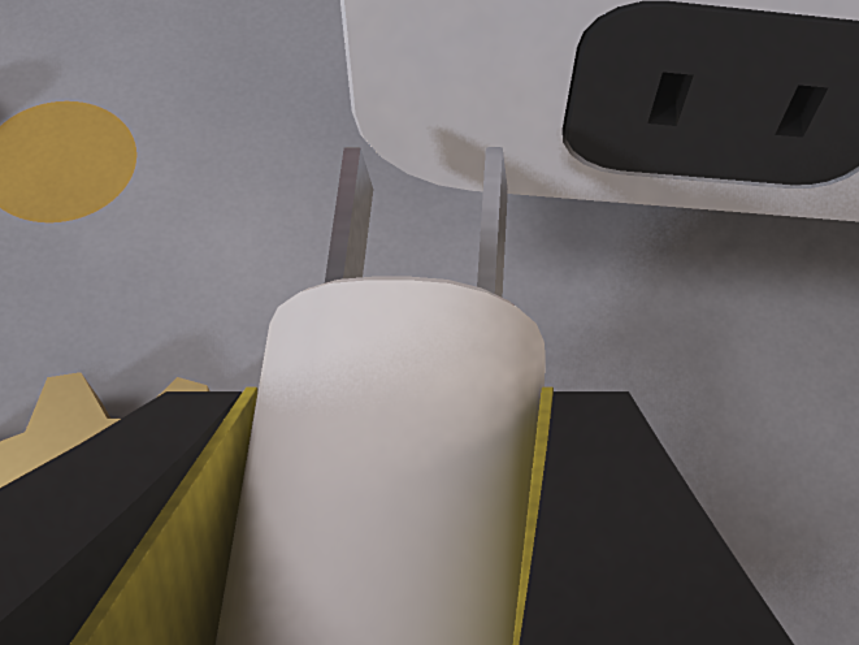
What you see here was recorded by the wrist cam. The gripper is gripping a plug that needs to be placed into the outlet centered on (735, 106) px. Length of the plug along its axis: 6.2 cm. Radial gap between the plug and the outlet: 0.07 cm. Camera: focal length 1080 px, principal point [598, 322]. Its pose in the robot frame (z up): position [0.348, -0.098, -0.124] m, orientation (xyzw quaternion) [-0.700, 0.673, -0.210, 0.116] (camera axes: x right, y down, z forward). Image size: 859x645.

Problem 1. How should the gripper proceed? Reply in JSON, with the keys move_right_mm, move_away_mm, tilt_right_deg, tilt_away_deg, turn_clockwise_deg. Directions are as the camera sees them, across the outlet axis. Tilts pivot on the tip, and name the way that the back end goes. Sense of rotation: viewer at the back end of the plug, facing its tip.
{"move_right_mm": 28.6, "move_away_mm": -0.9, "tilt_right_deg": 0, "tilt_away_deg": 2, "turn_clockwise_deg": 8}

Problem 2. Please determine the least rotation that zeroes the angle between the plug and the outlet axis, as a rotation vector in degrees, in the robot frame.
[0, -2, 0]

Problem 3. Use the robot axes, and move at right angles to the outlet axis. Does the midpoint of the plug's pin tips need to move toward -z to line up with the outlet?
No

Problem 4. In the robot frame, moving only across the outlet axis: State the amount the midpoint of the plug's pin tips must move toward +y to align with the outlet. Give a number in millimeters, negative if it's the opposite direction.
-28.3

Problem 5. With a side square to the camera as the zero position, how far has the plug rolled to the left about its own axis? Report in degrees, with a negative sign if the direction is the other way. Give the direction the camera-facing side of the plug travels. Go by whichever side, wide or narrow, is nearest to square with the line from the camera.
11.1

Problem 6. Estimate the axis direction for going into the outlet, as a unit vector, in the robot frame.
[1.00, 0.00, 0.00]

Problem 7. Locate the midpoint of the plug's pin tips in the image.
[428, 165]

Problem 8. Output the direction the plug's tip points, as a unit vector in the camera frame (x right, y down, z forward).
[0.00, -0.87, 0.49]

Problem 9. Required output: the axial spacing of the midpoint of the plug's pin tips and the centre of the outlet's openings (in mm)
6.6 mm

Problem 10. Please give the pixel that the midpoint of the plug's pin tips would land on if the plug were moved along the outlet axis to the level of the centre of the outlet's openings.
[433, 107]

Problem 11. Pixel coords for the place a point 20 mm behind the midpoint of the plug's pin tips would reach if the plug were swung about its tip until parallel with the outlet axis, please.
[410, 363]

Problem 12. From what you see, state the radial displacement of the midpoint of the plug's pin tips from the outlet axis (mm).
28.6 mm
